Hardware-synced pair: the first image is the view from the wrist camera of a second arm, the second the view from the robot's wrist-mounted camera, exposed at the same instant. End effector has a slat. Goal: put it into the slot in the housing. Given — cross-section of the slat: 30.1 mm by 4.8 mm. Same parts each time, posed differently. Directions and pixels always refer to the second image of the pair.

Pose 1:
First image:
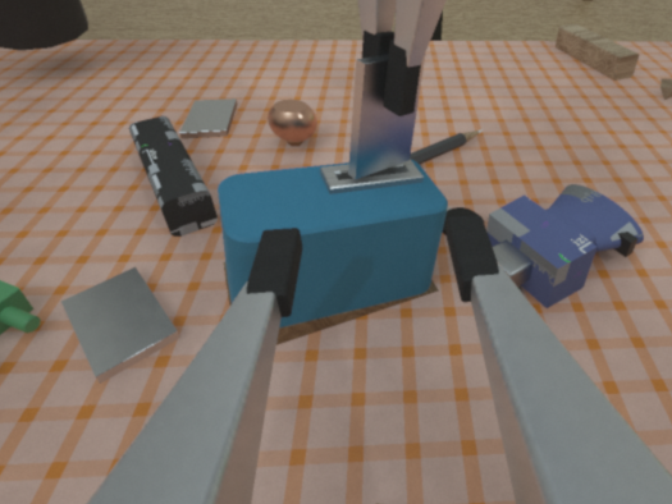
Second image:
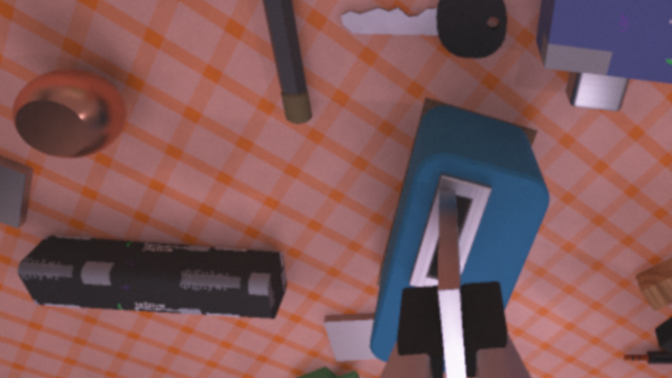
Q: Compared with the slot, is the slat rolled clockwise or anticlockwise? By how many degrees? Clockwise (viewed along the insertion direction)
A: 19.4 degrees anticlockwise

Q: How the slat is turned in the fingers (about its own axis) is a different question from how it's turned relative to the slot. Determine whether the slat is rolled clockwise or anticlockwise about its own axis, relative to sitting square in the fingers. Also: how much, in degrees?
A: 0.0 degrees

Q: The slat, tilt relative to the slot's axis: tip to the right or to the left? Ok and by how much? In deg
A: 0.0 degrees

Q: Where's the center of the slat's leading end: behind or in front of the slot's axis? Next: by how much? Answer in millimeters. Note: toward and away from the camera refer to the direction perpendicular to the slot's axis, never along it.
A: 3.1 mm in front

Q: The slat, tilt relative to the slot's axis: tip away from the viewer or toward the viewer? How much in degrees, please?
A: 0.0 degrees

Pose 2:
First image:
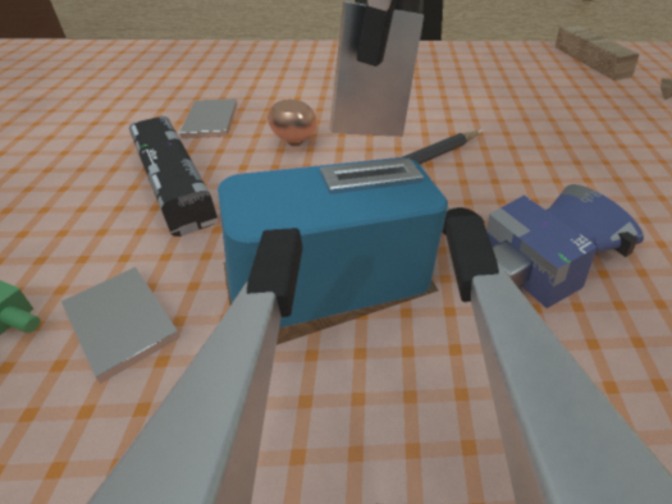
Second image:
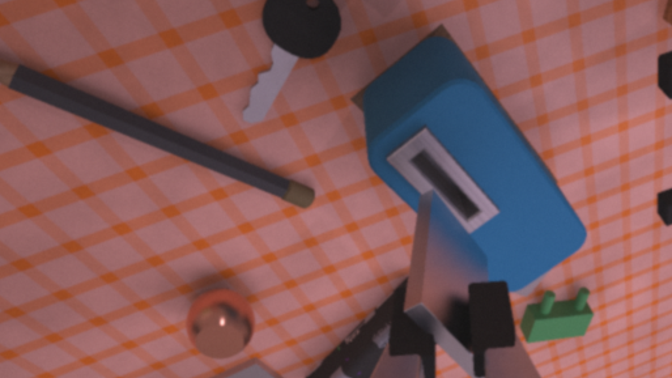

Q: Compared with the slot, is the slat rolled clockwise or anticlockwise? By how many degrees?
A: 3.4 degrees clockwise

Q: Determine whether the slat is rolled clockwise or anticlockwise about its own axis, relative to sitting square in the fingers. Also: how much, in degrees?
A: 30.4 degrees anticlockwise

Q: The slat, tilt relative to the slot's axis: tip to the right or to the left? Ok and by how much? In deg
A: 10.5 degrees right

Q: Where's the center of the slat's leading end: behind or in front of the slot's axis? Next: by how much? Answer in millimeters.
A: 4.0 mm behind

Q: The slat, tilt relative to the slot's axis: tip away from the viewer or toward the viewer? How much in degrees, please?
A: 2.3 degrees away

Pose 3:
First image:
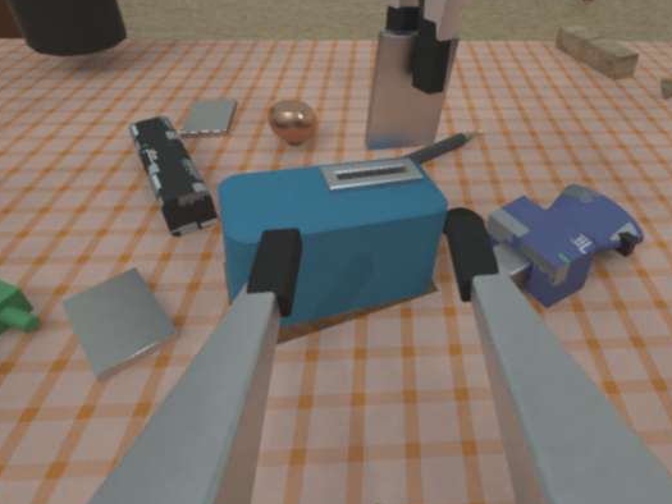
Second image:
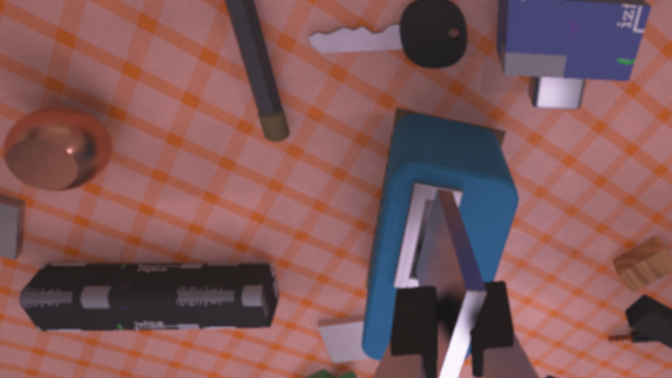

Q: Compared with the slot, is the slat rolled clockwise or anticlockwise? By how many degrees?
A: 1.2 degrees clockwise

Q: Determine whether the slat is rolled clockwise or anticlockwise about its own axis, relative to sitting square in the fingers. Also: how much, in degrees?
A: 17.5 degrees clockwise

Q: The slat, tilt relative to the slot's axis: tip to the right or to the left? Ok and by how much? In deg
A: 5.2 degrees left

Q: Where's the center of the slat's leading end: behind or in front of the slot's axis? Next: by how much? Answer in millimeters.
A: 10.8 mm in front

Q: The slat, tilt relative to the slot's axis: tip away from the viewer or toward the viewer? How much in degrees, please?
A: 1.1 degrees toward
